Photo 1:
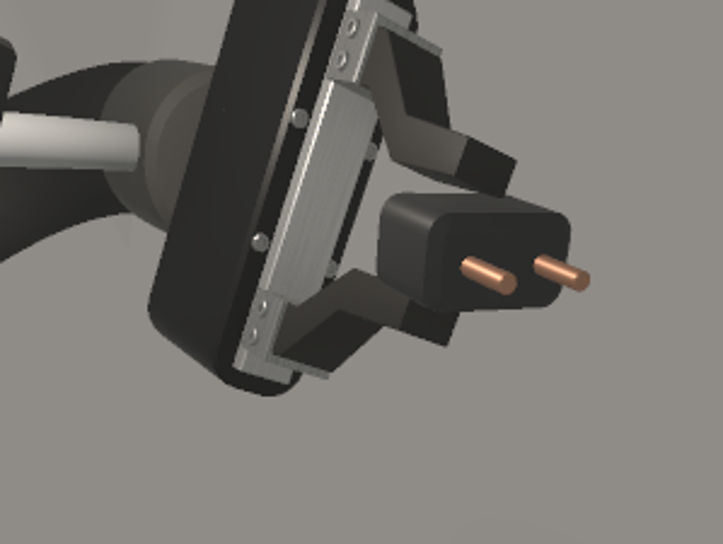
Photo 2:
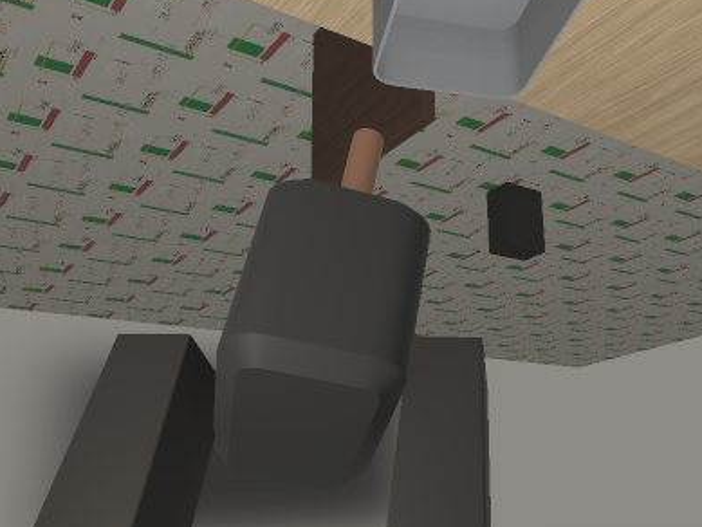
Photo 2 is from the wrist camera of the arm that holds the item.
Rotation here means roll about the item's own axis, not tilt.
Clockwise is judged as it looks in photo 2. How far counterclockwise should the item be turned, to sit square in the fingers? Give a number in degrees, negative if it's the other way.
19
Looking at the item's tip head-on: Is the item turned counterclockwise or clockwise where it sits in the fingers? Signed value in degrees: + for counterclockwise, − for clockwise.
19
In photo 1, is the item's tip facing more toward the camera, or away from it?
toward
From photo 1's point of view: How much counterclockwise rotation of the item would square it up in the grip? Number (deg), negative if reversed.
-19
